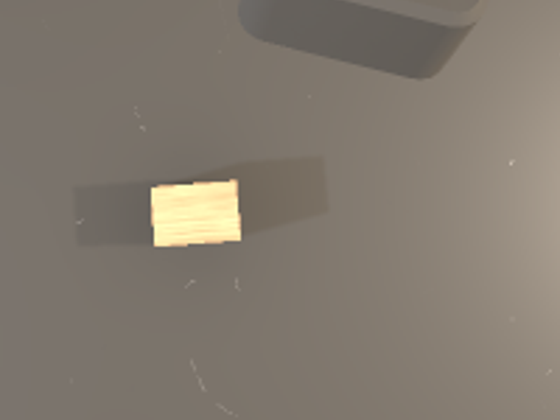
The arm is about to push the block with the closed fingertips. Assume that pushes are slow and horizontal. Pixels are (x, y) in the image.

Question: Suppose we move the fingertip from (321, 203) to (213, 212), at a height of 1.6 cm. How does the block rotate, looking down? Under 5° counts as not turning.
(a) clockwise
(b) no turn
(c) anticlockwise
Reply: b

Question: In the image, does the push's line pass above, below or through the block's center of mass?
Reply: Through it

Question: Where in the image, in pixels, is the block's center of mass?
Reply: (194, 213)

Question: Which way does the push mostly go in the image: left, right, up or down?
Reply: left
